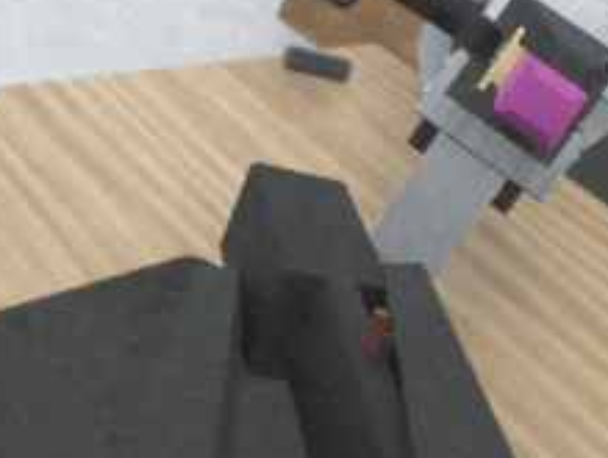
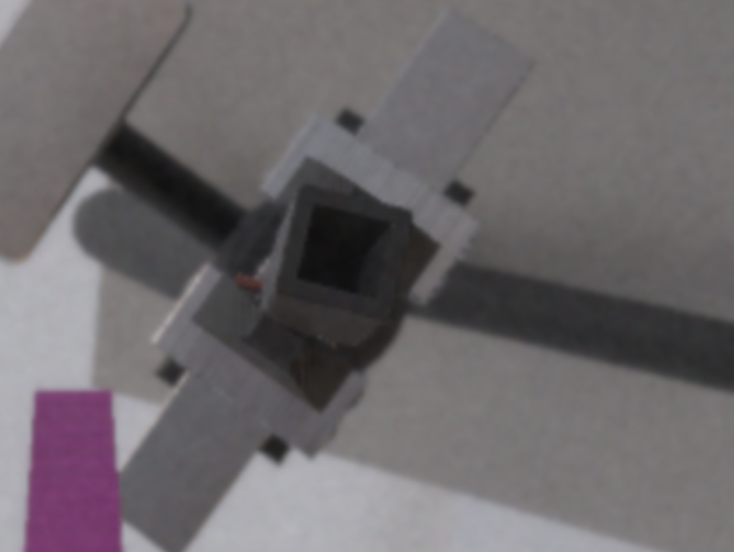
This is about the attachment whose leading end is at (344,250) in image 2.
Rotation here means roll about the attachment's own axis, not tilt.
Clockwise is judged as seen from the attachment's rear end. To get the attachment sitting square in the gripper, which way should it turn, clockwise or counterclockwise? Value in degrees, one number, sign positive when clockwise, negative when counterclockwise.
-22
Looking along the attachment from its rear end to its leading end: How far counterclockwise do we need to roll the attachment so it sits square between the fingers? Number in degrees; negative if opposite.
+22
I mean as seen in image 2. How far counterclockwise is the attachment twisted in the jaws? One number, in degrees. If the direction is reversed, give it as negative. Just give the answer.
+22
